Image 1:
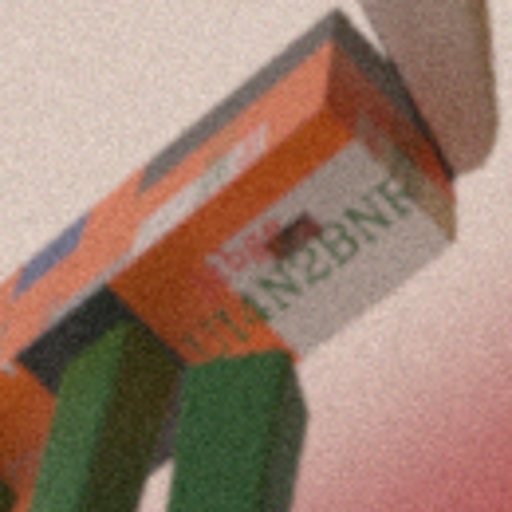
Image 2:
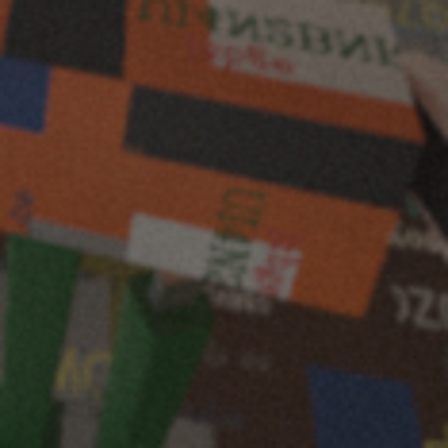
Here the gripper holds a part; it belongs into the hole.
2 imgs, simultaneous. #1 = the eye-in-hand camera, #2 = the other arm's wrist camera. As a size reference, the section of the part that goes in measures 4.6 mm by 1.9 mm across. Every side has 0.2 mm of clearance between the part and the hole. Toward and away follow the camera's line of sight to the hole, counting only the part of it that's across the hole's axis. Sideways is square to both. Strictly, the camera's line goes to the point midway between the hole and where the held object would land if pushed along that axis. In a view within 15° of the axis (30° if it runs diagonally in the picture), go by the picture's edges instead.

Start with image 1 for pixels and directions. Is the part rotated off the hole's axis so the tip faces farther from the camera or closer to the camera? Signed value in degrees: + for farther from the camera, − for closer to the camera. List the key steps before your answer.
Tip at (254, 360)
10 mm back along its center line: (241, 433)
If it were straight, that would be at (243, 428)
The difference has a component of 5.5 px farther from the camera
At about 12.02 px/mm, that's 5.5 / 12.02 = 0.5 mm
Its back end leans asin(0.5 / 10) = 3° that way, so its tip points closer to the camera
Answer: -3

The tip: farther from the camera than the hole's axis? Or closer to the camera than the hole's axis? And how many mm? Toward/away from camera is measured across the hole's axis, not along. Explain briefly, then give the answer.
Image 1: tip at (254, 360), hole at (292, 237)
Image 2: tip at (179, 271), hole at (245, 225)
Let g be the gap along the axis, d the offset away from image 1's camera, and s the offset to the right in image 1
s ≈ -1.4 mm
In image 1 it looks 9.6 mm out along the axis: 0.44 g + 0.9 d + 0.01 s = 9.6
In image 2 it looks 7.1 mm out along the axis: 0.65 g - 0.31 d - 0.7 s = 7.1
Solving: g = 11.8 mm, d = 4.9 mm
Answer: 4.9 mm farther

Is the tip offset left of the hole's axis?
Yes

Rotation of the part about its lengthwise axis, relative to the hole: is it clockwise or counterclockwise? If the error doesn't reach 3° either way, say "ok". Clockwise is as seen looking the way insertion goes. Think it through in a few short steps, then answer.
Across its tip, its midline runs from (225, 365) to (283, 355)
Matched to the hole, that would run from (232, 376) to (276, 343)
So it's rolled about 28° clockwise
Answer: Clockwise

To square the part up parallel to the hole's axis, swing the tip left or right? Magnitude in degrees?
0°

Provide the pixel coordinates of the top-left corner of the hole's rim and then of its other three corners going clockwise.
(260, 245), (306, 209), (325, 229), (279, 265)

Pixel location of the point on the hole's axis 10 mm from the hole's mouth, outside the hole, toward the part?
(283, 295)

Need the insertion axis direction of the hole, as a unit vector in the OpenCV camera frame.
[0.09, -0.37, 0.92]

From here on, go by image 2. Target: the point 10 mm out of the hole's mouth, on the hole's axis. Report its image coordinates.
(229, 289)

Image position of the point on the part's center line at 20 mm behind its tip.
(147, 376)

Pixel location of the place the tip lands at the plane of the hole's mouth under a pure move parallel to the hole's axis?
(196, 196)

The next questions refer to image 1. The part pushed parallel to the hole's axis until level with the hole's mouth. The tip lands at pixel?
(266, 288)
